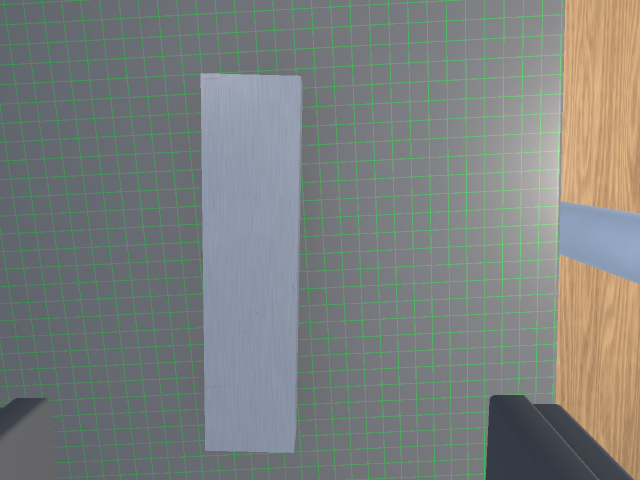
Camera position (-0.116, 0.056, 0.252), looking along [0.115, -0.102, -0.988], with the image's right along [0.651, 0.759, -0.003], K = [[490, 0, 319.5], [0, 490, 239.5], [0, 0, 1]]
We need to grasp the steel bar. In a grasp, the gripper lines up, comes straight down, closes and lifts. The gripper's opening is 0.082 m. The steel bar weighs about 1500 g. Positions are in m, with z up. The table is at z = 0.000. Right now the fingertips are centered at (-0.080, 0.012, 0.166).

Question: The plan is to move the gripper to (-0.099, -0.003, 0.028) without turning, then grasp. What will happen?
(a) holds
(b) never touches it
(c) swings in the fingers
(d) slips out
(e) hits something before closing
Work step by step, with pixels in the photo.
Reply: Open fingertips: (162, 274) and (337, 273)
Their height above the table: 0.028 m
Way in: clear.
Between the pads: nothing. They close 0.004 m short of it.
Answer: b
